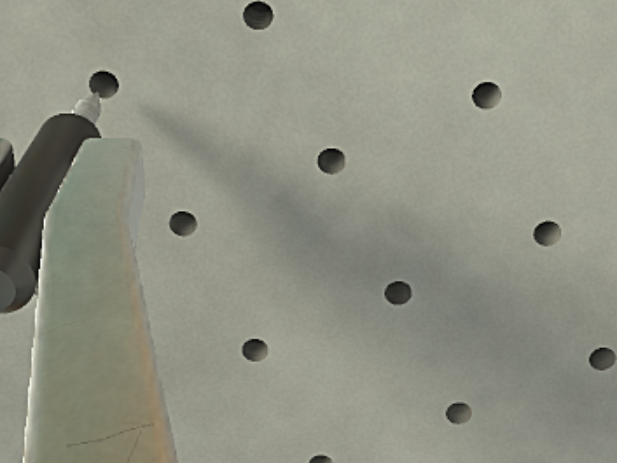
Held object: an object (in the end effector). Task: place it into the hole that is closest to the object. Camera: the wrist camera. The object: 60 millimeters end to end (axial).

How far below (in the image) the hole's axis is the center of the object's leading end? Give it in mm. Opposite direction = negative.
-0.3
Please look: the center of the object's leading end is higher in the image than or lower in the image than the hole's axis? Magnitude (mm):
0.3 mm higher
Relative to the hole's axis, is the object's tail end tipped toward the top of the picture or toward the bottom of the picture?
down
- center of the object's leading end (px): (97, 93)
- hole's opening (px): (103, 84)
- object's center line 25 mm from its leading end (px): (61, 157)
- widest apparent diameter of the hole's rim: 30 px
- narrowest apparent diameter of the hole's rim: 27 px
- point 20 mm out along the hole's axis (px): (77, 125)
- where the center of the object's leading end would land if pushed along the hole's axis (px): (103, 83)
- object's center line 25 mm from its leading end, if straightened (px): (60, 148)
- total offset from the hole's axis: 0.3 mm
